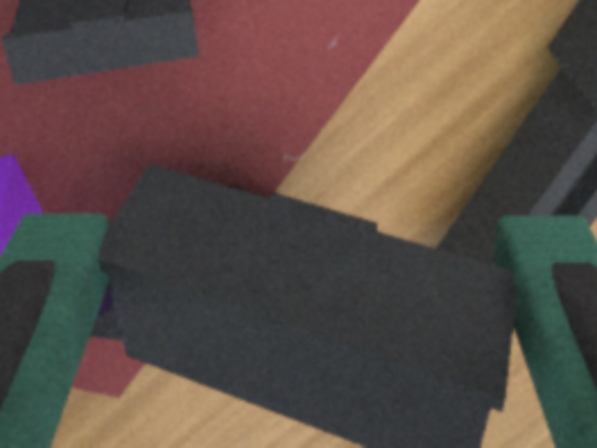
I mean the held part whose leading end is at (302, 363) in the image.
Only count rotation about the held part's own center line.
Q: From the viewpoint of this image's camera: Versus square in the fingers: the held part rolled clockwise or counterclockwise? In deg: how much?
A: clockwise, 19°
